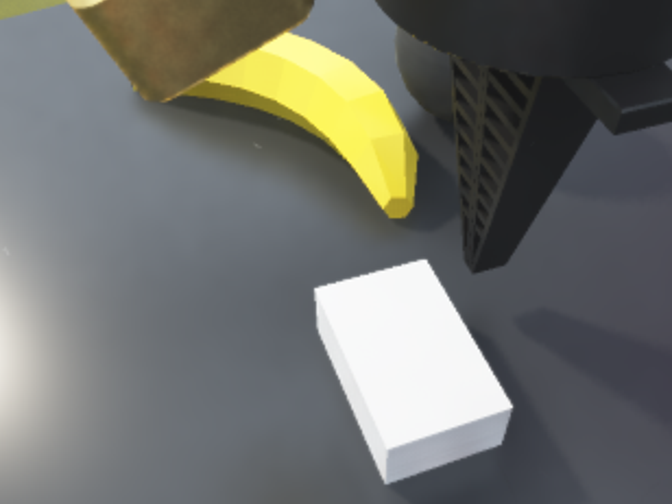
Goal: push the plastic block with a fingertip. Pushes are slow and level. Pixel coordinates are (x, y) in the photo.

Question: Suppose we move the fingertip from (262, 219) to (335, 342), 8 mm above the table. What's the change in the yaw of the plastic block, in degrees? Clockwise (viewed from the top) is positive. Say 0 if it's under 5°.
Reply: -9
